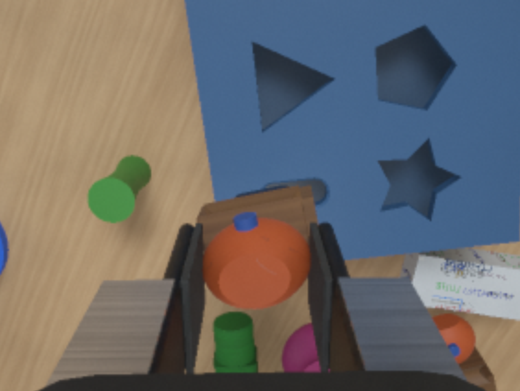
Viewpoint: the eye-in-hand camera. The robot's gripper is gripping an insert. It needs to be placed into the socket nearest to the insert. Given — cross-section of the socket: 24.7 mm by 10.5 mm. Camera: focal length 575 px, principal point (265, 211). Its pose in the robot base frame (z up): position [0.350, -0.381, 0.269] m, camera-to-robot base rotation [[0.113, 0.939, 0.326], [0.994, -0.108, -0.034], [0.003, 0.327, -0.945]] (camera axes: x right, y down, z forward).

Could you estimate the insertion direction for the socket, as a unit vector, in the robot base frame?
[0.00, 0.00, -1.00]

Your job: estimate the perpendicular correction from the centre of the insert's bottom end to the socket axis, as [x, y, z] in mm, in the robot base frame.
[4.2, 11.4, 0.0]

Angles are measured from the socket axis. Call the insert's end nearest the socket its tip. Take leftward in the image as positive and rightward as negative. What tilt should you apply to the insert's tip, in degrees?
2°

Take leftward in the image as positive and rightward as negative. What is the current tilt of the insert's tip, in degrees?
-2°

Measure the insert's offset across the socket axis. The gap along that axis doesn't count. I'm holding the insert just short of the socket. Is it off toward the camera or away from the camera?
It's off toward the camera.

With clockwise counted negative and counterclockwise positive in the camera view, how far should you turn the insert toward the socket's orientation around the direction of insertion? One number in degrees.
-6°

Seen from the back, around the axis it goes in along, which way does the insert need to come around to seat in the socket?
Clockwise

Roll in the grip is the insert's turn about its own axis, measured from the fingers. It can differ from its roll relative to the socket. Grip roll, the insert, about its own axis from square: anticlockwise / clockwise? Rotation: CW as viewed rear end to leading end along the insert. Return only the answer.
Anticlockwise

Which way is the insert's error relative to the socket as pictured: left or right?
Left

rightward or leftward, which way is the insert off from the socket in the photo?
leftward

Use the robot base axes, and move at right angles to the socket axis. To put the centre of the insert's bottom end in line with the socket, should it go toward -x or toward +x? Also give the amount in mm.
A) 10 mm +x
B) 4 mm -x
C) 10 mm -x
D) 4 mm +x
D

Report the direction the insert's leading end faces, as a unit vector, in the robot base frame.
[0.02, 0.03, -1.00]

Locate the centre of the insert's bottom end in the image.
(263, 198)

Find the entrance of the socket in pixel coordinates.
(294, 195)

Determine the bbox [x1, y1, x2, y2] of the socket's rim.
[261, 180, 327, 210]

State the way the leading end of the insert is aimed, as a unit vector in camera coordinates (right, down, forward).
[0.03, -0.31, 0.95]

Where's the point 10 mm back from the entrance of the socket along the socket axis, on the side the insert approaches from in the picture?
(295, 203)

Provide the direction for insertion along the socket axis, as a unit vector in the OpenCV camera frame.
[0.00, -0.33, 0.94]

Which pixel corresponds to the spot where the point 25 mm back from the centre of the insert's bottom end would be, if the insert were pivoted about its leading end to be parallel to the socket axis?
(263, 223)

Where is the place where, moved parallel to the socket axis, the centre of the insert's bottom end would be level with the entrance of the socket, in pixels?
(263, 188)

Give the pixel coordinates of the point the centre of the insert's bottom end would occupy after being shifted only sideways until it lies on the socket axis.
(296, 206)
